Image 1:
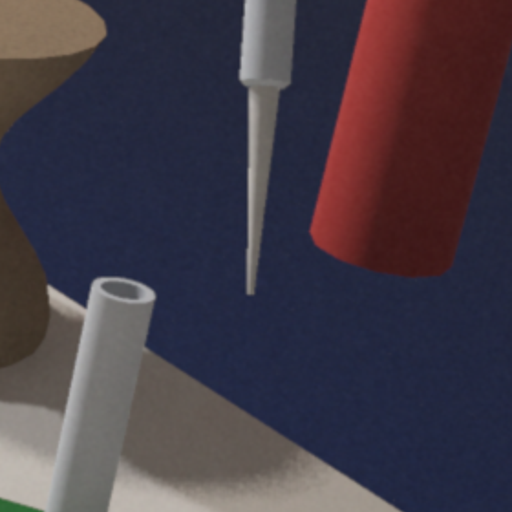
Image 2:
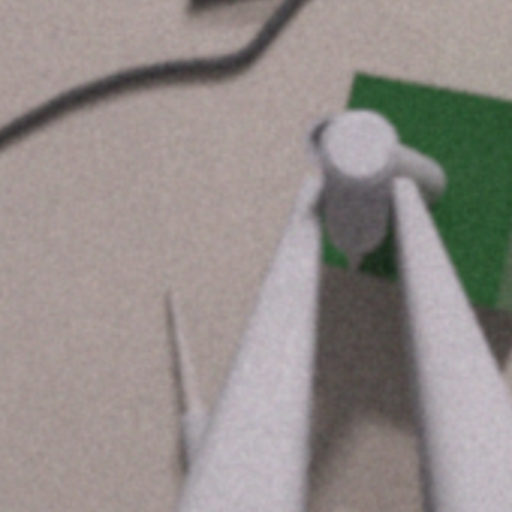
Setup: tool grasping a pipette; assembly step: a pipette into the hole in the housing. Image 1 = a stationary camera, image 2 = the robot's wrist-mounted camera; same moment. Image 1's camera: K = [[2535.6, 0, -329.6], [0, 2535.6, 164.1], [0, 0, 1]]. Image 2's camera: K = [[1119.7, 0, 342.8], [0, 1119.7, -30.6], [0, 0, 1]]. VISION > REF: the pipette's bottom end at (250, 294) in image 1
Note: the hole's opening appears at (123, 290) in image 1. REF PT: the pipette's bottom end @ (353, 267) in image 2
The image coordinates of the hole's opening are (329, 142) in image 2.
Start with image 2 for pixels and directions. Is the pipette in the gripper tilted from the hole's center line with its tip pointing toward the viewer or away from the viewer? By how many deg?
away, 18°
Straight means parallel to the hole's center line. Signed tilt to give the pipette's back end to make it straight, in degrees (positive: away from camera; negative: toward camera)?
+18°
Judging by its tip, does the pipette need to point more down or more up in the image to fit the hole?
up
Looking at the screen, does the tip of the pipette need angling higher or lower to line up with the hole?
Higher
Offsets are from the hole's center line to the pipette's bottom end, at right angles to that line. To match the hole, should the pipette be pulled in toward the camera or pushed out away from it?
Pushed out
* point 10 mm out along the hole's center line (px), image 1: (134, 239)
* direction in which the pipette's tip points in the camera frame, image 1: [-0.08, 1.00, -0.03]
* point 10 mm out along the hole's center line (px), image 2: (309, 133)
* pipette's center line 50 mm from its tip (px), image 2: (356, 208)
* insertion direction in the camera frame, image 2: [0.36, 0.30, 0.88]
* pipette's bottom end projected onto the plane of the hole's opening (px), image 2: (356, 268)
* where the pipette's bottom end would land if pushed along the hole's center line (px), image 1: (249, 301)
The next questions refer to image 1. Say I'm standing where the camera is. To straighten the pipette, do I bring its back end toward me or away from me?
Toward
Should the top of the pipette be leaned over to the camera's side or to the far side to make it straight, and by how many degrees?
To the camera's side, 20 degrees.
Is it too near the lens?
No
